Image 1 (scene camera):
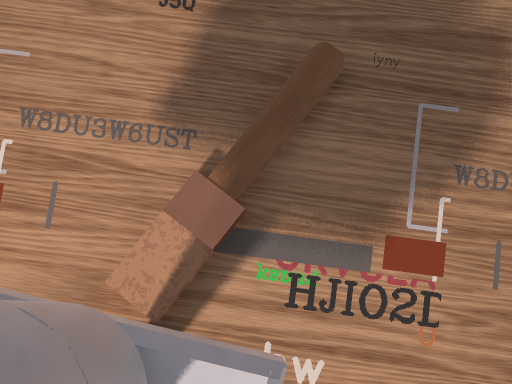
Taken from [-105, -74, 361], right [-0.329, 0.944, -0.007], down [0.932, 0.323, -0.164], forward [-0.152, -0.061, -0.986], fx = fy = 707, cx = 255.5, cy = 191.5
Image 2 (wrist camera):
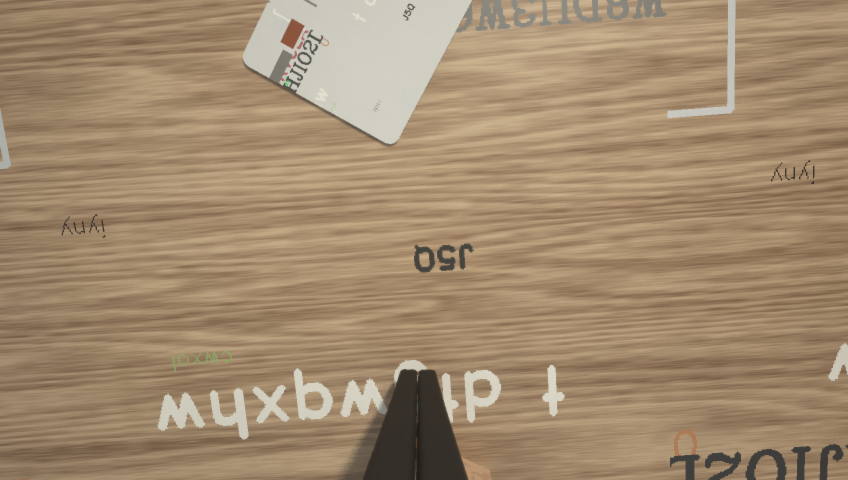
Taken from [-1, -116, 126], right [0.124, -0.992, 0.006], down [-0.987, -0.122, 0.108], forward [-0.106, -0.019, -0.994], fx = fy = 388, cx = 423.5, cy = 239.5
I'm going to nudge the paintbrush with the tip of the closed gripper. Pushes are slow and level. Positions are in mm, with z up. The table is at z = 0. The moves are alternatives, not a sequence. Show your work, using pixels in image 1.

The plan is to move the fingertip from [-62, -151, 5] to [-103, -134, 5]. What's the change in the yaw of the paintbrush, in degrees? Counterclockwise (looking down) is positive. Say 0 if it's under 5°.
Center of mass: [223, 188]
Path: [84, 341] to [146, 272]
The line of the push goes through the center of mass.
That leaves almost no lever to turn it.
Answer: 0

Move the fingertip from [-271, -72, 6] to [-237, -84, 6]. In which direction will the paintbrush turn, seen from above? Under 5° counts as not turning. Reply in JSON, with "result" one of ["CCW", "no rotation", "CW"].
Center of mass: [223, 188]
Path: [368, 10] to [326, 61]
The line of the push goes through the center of mass.
That leaves almost no lever to turn it.
Answer: {"result": "no rotation"}
